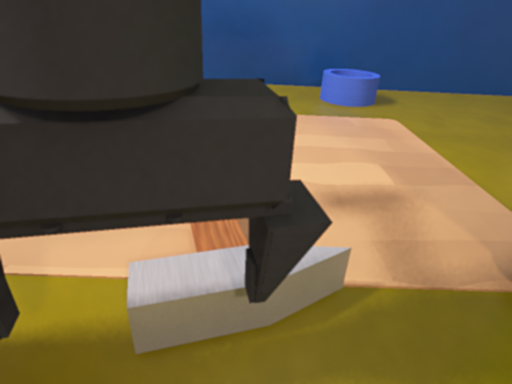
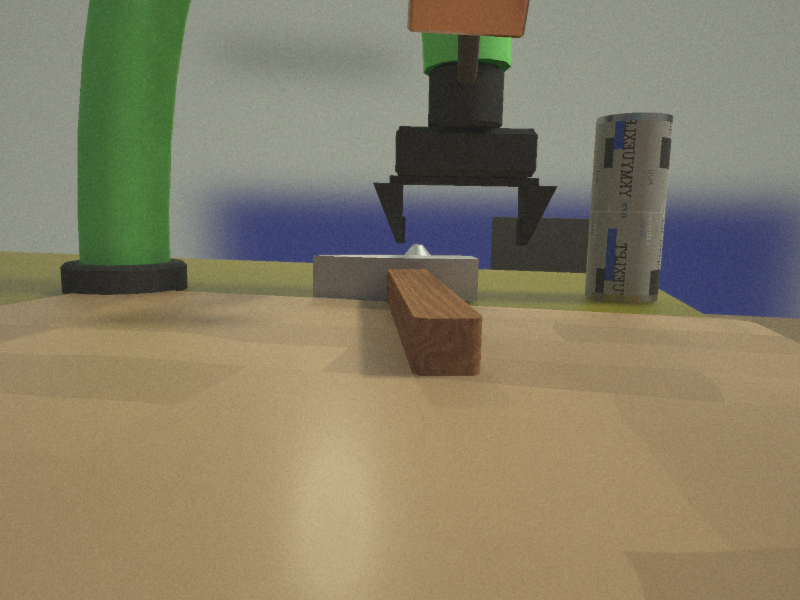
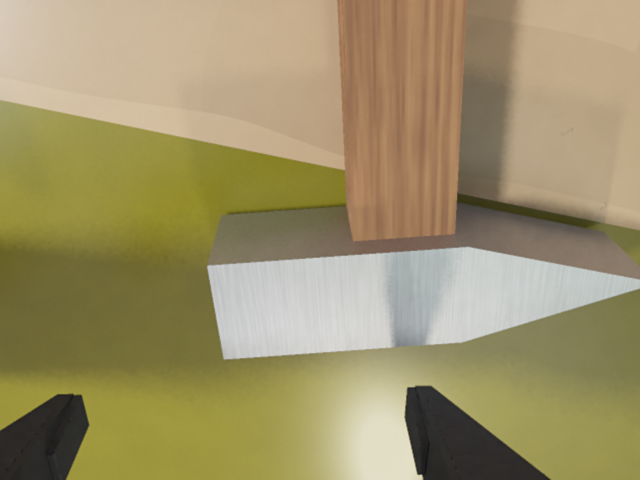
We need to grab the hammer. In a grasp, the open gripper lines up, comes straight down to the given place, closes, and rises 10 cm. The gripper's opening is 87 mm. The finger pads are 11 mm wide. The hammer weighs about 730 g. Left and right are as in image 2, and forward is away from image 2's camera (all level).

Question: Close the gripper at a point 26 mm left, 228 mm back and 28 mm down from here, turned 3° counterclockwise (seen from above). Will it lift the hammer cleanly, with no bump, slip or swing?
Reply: No
